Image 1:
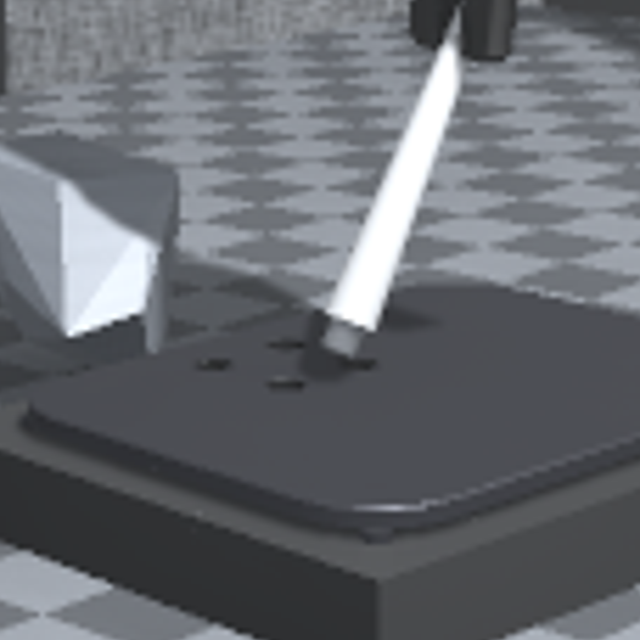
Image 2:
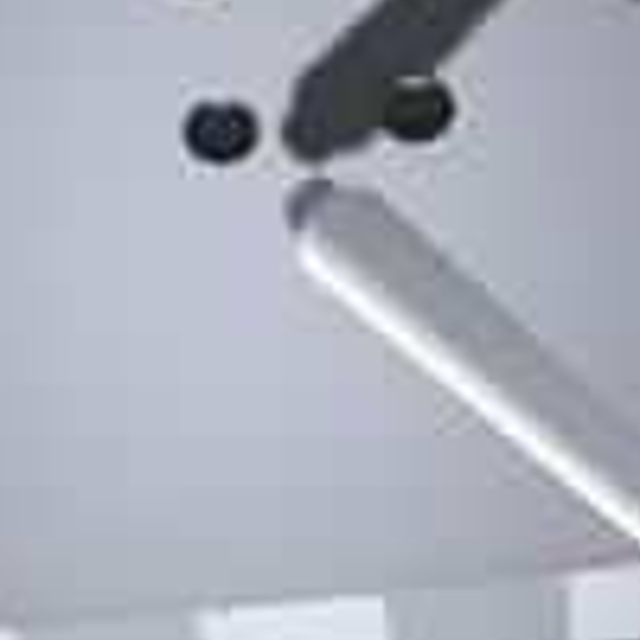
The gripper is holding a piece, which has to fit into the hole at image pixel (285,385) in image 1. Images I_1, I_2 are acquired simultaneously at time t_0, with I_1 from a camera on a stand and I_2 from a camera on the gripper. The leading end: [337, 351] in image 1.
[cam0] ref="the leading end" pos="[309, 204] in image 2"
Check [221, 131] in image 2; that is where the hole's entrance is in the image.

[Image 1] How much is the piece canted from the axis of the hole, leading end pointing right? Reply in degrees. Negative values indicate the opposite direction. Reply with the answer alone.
-22

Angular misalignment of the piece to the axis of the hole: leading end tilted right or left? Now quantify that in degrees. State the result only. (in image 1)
22 degrees left

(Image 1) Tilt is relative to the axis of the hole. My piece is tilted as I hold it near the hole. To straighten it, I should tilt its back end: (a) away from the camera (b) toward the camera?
b

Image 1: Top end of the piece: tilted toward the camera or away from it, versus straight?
Away
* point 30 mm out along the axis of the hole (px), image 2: [231, 336]

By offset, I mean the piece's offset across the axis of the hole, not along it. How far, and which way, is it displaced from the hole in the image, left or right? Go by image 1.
8.7 mm right

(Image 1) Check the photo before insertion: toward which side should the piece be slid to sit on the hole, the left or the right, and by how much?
The left, 8.7 mm
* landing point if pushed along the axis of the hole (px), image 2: [306, 171]
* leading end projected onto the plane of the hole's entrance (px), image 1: [337, 382]
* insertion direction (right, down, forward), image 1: [0.03, 0.98, 0.22]
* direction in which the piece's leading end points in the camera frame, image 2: [-0.47, -0.45, 0.76]
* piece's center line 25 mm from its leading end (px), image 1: [392, 213]
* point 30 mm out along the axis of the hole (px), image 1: [284, 210]

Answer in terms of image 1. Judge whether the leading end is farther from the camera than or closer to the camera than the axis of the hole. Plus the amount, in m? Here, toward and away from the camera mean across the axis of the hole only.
0.0014 m farther

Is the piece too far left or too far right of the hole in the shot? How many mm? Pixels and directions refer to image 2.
Right, 7.3 mm

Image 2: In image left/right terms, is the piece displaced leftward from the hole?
No

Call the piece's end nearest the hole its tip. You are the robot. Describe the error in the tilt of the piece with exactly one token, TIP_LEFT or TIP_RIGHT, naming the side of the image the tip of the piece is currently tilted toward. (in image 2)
TIP_LEFT

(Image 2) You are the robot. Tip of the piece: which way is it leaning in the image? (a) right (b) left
b

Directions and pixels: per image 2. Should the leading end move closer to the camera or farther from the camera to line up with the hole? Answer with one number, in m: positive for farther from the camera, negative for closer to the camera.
-0.0049

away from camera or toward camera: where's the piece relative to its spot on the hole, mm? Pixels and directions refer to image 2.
away from camera, 4.9 mm
